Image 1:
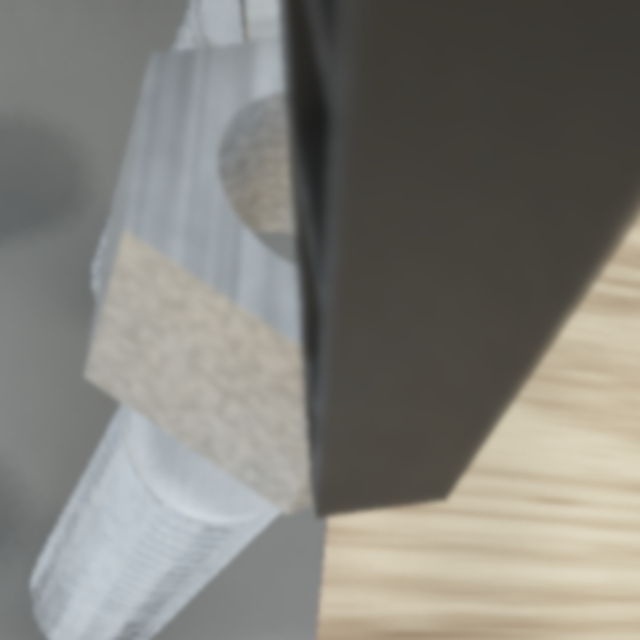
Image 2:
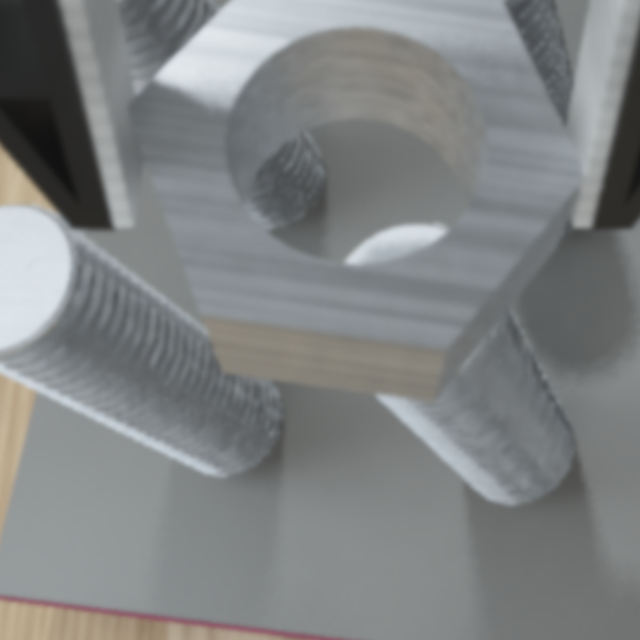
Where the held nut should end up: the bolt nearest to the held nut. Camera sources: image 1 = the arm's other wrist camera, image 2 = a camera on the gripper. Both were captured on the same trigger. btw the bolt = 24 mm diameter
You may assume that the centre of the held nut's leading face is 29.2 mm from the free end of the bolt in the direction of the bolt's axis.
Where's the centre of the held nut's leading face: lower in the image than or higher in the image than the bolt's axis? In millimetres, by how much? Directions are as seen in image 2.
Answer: 0.1 mm higher
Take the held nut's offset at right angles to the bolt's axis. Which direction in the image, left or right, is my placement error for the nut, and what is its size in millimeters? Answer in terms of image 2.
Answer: Right, 1.0 mm
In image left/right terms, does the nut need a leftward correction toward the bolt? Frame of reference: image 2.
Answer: Yes
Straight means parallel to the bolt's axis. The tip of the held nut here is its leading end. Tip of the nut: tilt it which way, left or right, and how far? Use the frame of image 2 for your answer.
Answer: 16° to the right
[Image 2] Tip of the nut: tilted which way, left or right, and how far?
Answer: 16° to the left
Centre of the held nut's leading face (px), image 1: [293, 324]
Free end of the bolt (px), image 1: [224, 426]
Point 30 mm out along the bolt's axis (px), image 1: [296, 330]
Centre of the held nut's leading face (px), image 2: [357, 219]
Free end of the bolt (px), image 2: [409, 302]
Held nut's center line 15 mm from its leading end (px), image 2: [357, 163]
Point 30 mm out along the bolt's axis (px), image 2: [346, 218]
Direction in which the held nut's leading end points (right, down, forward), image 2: [-0.07, 0.37, 0.93]
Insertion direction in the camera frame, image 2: [0.20, 0.37, 0.91]
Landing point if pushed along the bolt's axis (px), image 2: [416, 301]
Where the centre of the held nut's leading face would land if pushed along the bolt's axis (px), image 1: [223, 418]
